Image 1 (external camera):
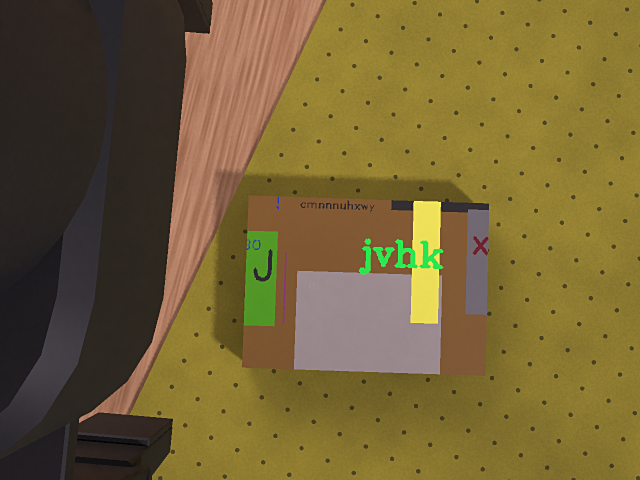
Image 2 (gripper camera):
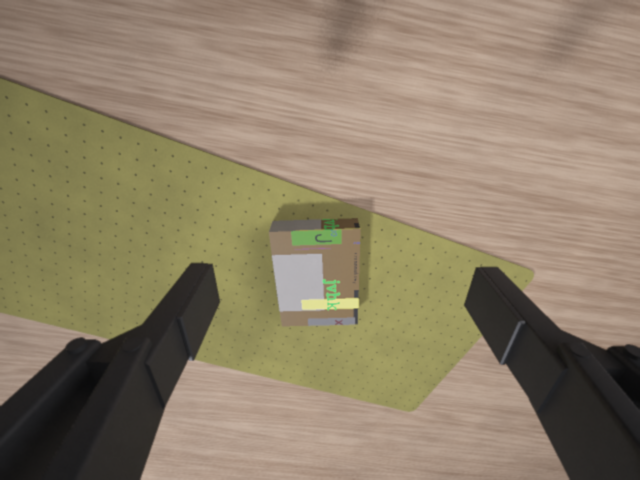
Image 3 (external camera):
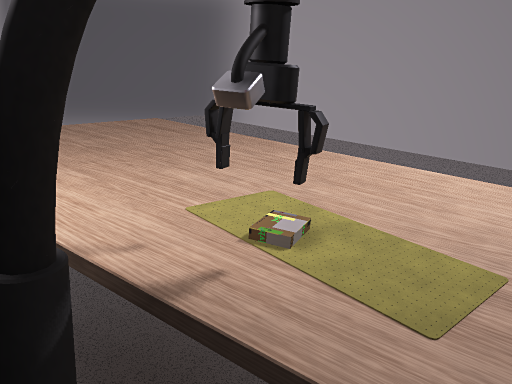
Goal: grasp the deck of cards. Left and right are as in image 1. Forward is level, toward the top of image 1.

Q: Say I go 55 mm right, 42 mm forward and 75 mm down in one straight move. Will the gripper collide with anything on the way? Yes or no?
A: No
